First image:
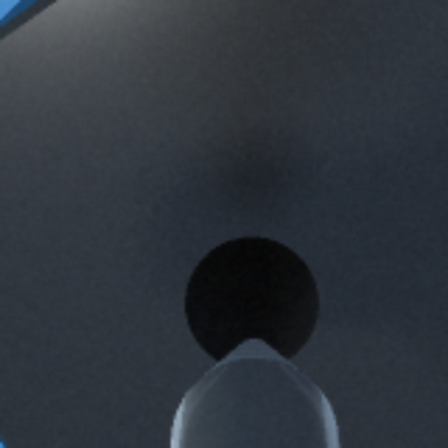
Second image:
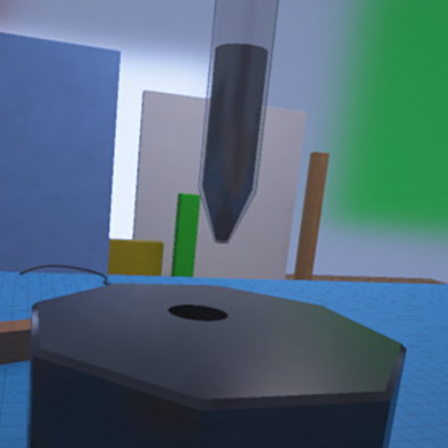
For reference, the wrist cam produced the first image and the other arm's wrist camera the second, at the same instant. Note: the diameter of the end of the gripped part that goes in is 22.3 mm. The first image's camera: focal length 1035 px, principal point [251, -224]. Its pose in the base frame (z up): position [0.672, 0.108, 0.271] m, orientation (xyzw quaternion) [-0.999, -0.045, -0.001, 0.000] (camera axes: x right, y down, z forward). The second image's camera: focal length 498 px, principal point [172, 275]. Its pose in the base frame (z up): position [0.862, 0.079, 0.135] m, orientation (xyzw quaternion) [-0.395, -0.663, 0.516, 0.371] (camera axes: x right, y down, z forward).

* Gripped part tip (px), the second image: [221, 242]
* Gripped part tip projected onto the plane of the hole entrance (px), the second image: [213, 315]
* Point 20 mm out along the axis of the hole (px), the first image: [252, 366]
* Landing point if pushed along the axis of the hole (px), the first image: [253, 266]
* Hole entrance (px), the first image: [251, 303]
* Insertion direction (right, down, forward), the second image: [-0.08, 0.98, 0.19]
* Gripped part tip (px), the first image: [254, 357]
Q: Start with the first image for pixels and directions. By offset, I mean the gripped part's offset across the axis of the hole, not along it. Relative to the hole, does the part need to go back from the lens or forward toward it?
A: Back from the lens, 7 mm.
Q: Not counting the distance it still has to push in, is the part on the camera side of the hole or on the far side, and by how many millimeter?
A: On the camera side, 7 mm.
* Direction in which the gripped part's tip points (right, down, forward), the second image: [-0.08, 0.98, 0.19]
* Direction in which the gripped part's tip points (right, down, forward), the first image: [0.00, 0.00, 1.00]
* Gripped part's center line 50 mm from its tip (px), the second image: [235, 106]
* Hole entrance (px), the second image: [197, 312]
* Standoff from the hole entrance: 29 mm
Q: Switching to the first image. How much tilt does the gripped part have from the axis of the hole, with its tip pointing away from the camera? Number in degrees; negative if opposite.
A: 0
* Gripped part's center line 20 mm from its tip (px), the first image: [254, 441]
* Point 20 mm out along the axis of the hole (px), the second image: [202, 263]
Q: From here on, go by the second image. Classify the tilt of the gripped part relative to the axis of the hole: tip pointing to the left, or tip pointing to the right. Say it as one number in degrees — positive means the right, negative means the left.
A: 0
